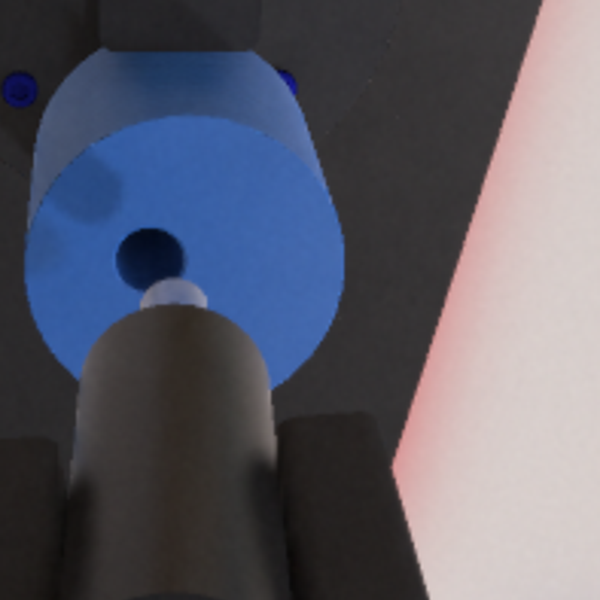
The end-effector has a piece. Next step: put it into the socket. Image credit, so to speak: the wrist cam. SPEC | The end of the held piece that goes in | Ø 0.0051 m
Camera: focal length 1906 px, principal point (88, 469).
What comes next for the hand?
Tilt the piece's tail end 2 degrees right, pivoting on its tip. Shift the piece 1.6 mm left. Then push it straight in.
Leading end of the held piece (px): (174, 309)
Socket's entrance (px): (149, 261)
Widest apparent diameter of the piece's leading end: 69 px
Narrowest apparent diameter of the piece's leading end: 63 px
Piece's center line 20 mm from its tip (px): (174, 425)
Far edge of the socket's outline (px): (152, 292)
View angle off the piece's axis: 22 degrees
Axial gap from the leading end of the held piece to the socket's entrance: 10.5 mm
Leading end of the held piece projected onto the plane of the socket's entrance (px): (169, 259)
